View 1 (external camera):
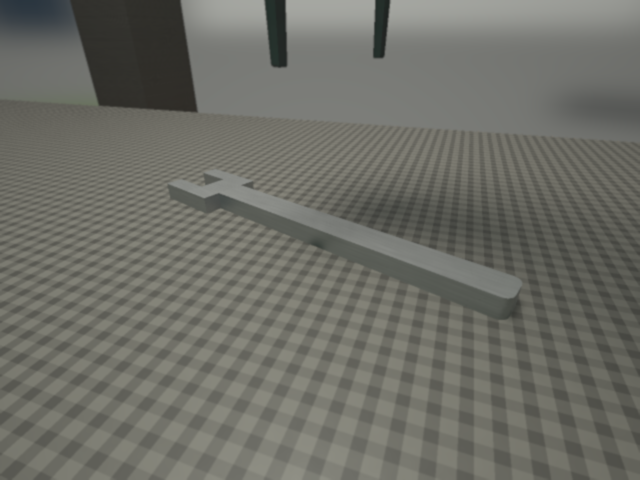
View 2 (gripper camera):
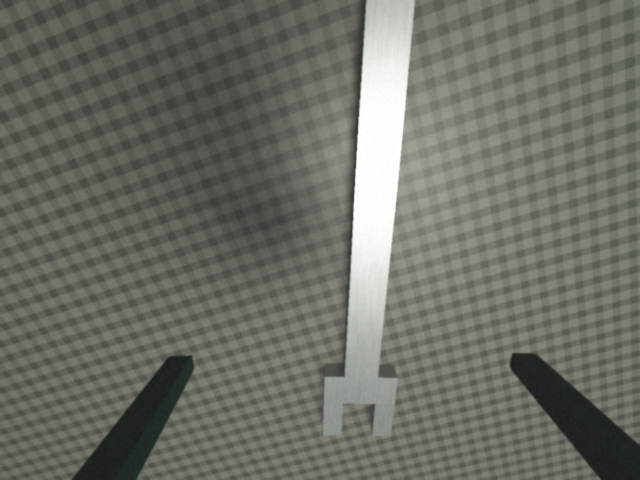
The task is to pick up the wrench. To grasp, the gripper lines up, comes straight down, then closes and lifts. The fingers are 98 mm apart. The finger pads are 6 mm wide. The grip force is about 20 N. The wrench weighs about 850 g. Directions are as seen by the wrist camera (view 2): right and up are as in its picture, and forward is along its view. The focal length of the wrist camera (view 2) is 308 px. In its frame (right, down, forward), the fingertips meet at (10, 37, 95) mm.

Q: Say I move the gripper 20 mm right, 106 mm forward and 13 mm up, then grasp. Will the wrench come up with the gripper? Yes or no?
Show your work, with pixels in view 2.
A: Open fingertips: (291, 276) and (441, 275)
Their height above the table: 9 mm
Way in: clear.
The fingers overlap it by 5 mm from their tips.
Width at the pads: 23 mm
Once gripped, the pads press on it head-on.
Weight: about 850 g
Center of mass: (367, 277), 2 mm horizontally from the middle of where it's gripped
The pads can hold that.
Answer: Yes
